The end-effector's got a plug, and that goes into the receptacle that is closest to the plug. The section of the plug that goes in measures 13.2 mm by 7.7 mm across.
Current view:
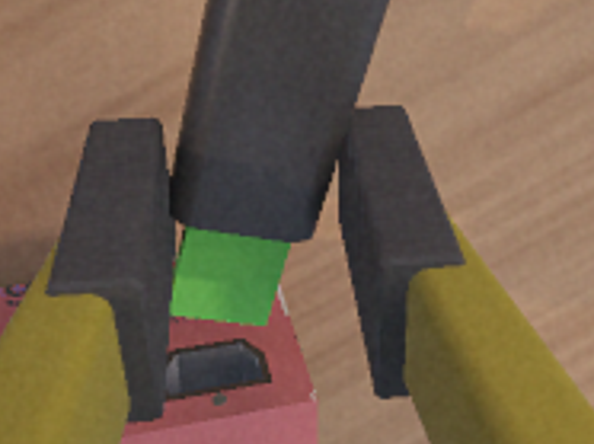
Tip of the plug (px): [217, 302]
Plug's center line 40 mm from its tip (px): [285, 42]
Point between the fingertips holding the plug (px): [255, 174]
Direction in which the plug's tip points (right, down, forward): [-0.29, 0.79, 0.54]
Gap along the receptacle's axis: 12.9 mm
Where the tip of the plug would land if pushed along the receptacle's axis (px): [223, 370]
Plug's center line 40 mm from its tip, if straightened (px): [192, 29]
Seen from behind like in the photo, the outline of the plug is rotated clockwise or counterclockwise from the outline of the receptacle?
clockwise
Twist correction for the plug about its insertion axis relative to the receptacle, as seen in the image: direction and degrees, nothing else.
counterclockwise 7.9°
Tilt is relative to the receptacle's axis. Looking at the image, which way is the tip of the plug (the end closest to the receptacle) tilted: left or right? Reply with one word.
left
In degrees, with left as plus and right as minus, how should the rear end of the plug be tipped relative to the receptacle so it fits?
+14.8°
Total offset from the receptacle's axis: 1.8 mm
